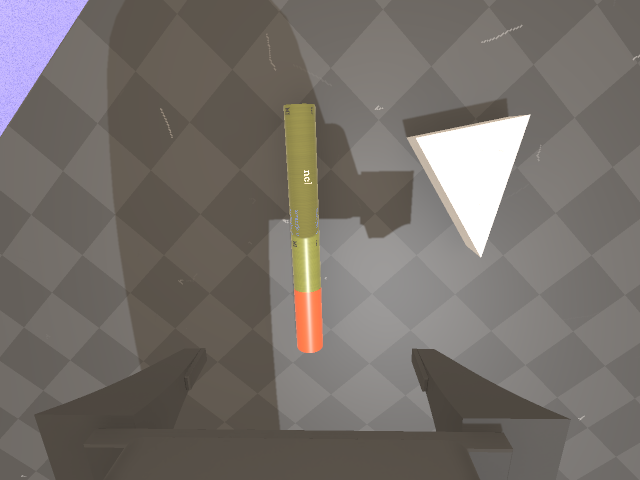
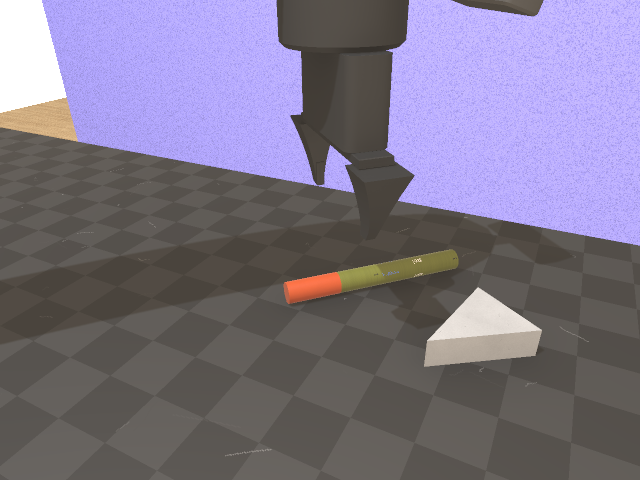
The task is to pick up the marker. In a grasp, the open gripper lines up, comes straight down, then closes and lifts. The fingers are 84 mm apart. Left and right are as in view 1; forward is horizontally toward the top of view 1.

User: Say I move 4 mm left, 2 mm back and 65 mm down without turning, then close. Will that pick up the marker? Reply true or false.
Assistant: true
